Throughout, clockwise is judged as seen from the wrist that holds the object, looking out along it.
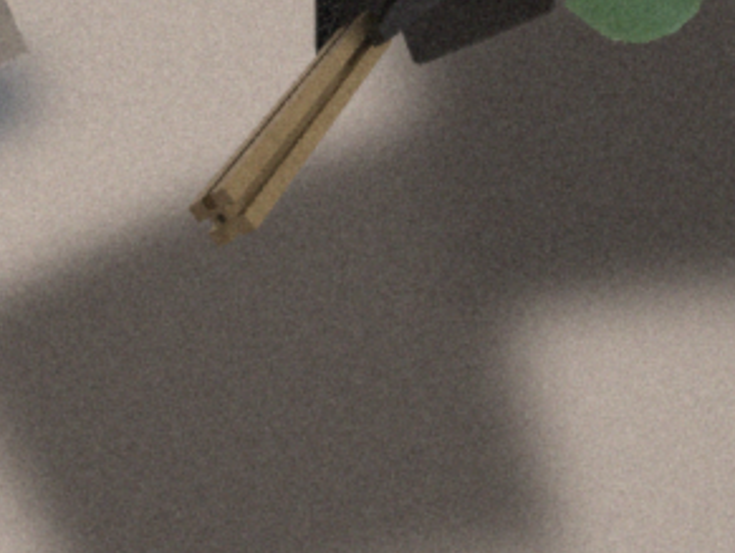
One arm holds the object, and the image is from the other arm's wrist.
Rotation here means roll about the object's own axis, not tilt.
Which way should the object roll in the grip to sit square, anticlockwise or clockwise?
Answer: Anticlockwise
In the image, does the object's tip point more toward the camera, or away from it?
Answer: Toward
